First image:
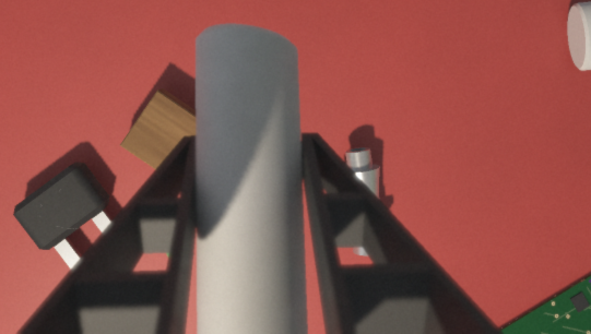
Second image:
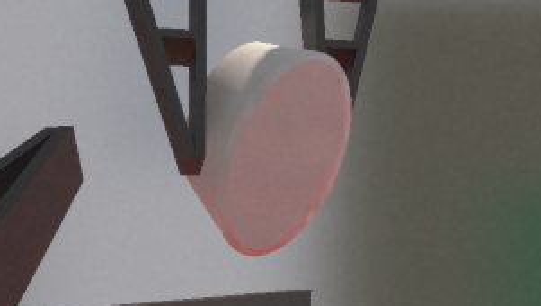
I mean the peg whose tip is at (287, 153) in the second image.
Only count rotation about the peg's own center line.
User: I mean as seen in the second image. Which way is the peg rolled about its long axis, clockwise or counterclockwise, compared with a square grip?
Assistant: clockwise

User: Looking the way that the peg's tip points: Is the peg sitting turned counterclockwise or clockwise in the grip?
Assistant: counterclockwise

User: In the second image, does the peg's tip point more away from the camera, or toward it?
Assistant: toward

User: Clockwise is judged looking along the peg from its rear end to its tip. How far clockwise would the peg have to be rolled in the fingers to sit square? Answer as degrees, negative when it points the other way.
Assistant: 18
